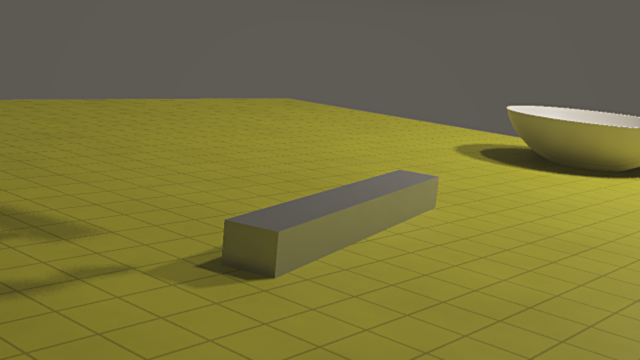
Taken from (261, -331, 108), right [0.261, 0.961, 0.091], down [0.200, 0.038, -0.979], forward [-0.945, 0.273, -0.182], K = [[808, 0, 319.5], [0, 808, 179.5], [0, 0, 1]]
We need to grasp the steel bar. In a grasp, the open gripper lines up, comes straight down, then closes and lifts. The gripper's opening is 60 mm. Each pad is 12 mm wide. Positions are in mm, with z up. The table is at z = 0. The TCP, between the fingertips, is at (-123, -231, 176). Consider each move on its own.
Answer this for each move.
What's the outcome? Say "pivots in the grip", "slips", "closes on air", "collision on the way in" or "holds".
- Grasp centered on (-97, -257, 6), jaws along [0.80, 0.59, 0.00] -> pivots in the grip
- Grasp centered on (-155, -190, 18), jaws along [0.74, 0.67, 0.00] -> holds
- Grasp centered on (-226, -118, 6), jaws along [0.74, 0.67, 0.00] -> pivots in the grip
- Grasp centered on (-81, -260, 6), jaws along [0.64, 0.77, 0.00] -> pivots in the grip
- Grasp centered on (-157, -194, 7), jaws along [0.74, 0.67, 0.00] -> holds
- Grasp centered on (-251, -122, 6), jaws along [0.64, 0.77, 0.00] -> closes on air
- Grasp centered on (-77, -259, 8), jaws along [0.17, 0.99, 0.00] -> slips
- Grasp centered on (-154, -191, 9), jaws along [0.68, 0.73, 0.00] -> holds
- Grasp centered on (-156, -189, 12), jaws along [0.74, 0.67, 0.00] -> holds
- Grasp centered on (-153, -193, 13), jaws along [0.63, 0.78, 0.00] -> holds
